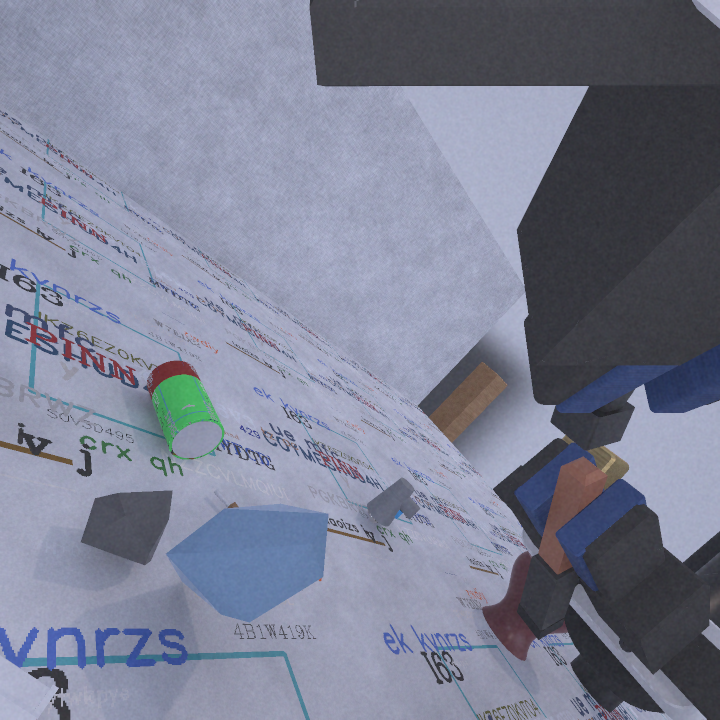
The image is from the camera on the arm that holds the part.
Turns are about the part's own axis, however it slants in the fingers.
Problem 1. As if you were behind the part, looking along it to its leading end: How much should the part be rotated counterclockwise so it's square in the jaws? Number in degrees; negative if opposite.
-23

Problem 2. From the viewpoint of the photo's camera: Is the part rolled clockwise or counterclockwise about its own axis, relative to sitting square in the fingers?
Counterclockwise

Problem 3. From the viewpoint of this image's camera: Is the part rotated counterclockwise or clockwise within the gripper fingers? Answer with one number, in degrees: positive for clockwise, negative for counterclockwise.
-23

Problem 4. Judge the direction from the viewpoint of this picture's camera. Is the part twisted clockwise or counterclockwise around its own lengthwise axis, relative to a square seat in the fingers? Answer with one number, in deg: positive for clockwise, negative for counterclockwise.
-23
